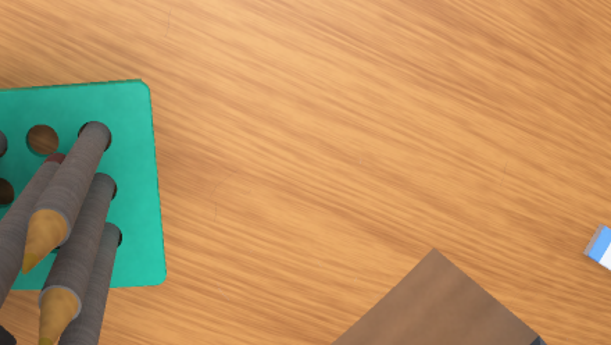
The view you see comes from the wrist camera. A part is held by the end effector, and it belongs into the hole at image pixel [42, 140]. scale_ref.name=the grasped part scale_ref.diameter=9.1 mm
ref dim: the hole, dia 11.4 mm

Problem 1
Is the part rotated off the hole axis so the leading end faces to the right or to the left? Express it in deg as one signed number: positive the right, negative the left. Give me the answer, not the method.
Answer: -1.2
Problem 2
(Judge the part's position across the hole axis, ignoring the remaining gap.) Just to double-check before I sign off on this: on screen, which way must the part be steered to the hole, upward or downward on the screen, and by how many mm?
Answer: Upward, 7 mm
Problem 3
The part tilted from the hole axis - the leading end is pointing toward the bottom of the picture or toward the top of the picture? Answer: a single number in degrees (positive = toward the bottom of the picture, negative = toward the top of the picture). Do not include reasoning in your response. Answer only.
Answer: 1.0
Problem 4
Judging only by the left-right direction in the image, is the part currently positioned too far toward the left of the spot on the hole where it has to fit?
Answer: No
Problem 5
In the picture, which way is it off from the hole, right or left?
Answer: right
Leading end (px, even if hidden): (58, 165)
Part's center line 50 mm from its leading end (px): (27, 216)
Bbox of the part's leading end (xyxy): [47, 154, 69, 175]
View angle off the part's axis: 17.5 deg
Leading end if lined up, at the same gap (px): (39, 143)
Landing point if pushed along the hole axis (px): (60, 162)
